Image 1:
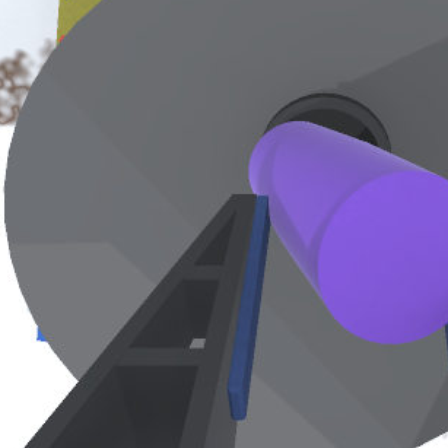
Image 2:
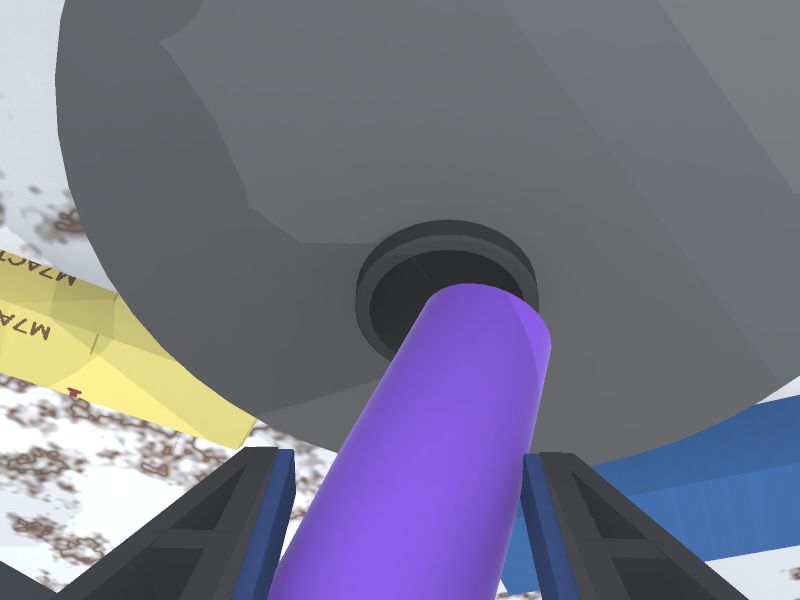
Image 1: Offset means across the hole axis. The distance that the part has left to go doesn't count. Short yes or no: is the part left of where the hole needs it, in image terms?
Yes
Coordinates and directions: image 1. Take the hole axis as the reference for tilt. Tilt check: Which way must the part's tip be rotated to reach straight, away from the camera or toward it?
The tip must be rotated 8° toward the camera.
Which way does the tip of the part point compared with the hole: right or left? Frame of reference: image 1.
Left
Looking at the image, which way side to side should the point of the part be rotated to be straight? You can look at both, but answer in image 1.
Right
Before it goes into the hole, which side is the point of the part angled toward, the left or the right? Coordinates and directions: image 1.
It's angled toward the left.
